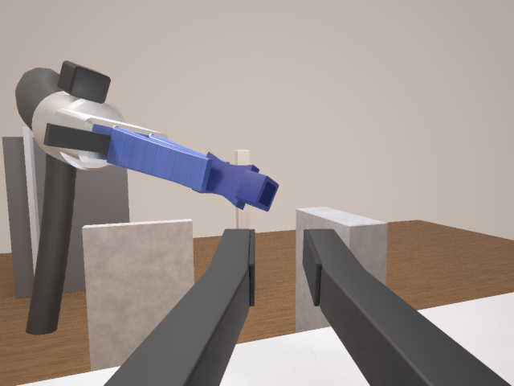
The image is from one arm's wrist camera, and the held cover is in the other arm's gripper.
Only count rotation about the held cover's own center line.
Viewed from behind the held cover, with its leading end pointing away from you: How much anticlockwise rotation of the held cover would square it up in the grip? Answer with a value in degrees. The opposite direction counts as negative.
-15
